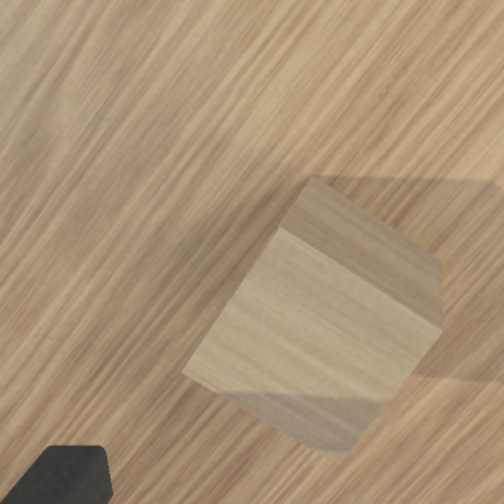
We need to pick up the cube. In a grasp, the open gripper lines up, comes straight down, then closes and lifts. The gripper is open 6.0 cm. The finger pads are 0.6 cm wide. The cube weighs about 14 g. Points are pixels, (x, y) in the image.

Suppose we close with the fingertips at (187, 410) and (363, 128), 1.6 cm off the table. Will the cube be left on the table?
No.
